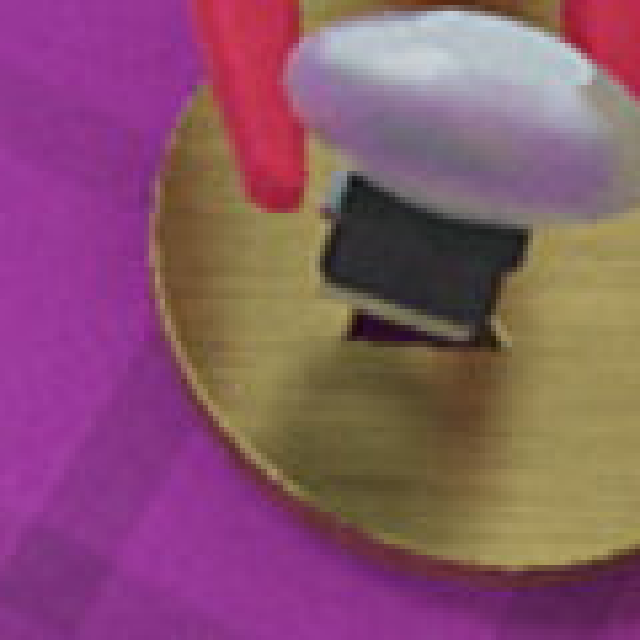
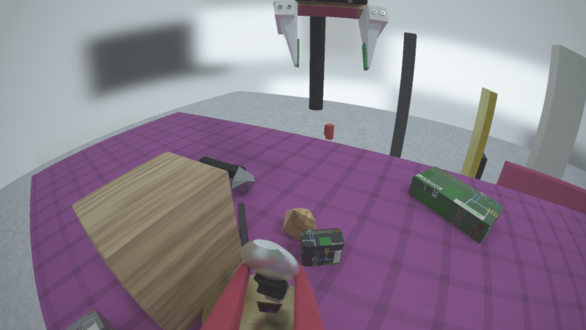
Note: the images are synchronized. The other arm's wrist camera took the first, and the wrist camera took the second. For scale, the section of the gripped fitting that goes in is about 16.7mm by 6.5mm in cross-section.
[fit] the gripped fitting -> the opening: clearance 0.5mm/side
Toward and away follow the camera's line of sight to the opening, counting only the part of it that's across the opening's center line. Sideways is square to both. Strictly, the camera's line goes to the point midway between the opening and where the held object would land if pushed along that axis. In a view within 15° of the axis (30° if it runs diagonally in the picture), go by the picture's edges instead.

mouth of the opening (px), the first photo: [423, 313]
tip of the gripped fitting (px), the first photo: [397, 294]
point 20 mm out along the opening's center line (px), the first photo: [453, 230]
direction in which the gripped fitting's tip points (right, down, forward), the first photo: [-0.03, 0.39, 0.92]
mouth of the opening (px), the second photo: [268, 307]
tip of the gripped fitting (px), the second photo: [274, 297]
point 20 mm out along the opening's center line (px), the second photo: [266, 294]
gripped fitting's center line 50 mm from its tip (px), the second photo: [267, 249]
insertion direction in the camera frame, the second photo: [0.00, 0.88, 0.47]
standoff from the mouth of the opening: 10.4 mm
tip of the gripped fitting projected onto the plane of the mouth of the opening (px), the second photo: [275, 304]
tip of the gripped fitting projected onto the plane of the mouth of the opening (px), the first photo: [384, 335]
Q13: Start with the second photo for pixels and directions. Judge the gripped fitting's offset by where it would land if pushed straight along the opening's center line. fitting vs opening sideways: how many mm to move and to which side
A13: 5.2 mm, left
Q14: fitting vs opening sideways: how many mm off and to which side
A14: 5.2 mm, right
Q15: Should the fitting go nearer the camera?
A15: Yes
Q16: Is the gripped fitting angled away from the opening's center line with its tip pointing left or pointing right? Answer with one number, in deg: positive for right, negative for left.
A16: 1
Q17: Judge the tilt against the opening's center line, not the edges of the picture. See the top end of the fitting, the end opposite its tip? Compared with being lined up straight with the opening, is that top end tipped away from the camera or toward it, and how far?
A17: Away from the camera, 3 degrees.
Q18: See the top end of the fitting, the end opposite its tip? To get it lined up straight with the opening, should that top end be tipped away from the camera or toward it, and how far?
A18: Toward the camera, 3 degrees.
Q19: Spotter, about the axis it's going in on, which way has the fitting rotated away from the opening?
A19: Clockwise
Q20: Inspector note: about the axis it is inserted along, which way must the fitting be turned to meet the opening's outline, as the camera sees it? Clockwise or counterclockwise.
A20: counterclockwise
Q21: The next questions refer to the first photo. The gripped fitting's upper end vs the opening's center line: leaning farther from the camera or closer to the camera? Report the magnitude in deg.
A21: closer, 2°
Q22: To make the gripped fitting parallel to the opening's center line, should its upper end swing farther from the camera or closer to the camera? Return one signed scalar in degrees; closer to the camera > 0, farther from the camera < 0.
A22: -2
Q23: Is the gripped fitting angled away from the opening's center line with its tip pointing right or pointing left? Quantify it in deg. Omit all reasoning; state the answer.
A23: left, 2°
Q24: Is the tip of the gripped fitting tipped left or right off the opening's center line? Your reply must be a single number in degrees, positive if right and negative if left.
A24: -2
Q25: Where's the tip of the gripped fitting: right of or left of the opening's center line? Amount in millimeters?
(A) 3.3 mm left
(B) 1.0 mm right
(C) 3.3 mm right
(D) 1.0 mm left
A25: A
